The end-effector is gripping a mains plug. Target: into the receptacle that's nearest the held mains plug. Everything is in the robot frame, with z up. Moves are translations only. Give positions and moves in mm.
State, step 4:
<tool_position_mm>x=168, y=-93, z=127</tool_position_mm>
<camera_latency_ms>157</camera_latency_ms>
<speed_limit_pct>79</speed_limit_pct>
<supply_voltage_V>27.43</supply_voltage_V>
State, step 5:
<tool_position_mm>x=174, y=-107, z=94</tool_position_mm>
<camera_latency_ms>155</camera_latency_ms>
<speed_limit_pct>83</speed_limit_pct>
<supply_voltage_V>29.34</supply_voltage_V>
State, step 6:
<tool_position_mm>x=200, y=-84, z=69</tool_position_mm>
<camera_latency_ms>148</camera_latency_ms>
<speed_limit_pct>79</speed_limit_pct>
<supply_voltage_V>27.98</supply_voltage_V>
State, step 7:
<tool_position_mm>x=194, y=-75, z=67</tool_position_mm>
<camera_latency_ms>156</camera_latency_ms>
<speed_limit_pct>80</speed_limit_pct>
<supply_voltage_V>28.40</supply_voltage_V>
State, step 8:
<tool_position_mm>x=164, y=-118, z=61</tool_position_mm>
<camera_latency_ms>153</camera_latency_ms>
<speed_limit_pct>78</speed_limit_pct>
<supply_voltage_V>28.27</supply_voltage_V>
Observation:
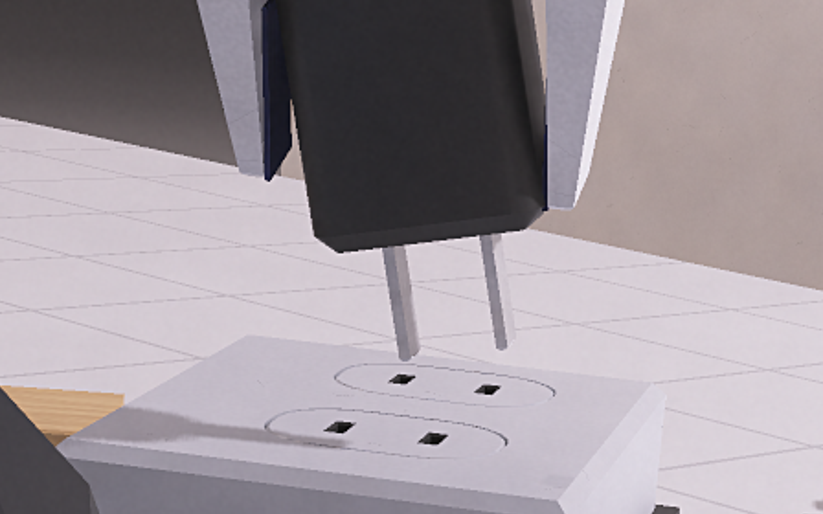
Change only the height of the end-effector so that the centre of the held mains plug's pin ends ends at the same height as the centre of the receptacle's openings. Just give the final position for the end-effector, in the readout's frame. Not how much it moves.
x=164, y=-118, z=47
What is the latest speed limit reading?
78%
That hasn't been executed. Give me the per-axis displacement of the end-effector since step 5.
x=-10, y=-11, z=-33
